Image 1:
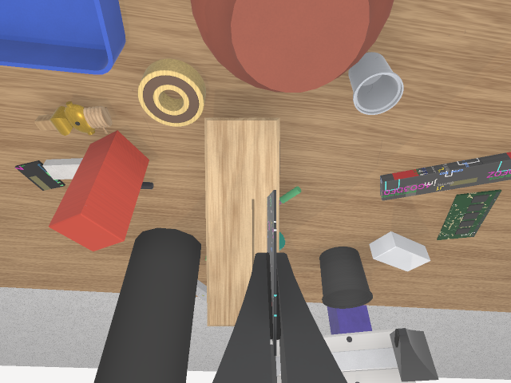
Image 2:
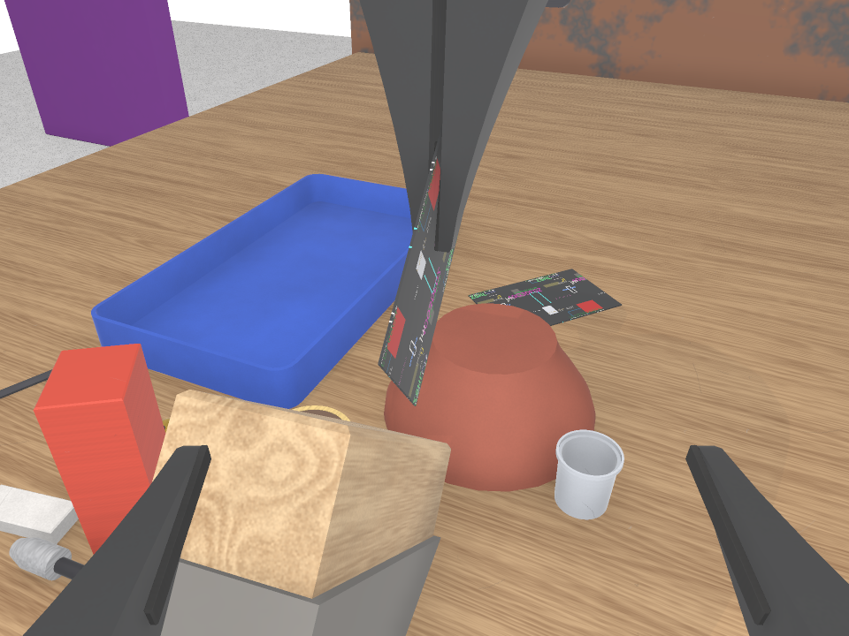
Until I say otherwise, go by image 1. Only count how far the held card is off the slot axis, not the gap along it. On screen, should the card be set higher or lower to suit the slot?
lower
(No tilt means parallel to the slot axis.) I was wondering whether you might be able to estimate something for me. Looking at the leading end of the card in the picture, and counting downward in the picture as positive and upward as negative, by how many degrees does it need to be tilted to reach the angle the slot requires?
-8°
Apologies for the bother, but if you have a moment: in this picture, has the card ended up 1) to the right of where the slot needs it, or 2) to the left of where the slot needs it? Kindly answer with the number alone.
1
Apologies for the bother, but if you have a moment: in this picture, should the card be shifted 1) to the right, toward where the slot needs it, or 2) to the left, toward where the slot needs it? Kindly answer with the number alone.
2
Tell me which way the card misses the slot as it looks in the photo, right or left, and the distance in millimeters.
Right, 8.9 millimeters
